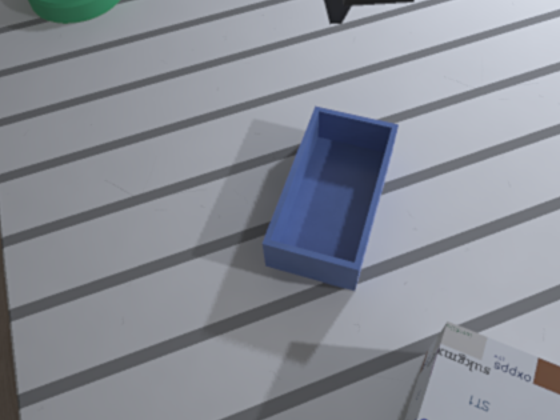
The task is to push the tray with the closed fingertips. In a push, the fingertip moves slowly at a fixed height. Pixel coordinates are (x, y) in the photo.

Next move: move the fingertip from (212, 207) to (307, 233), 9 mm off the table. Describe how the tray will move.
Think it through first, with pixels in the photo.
In the photo, it goes mostly right.
The center of mass is at (333, 196).
The push's line passes below the center of mass.
Pushing right, below the center of mass, turns it counterclockwise.
Answer: It slides, and turns counterclockwise by about 25° (seen from above).
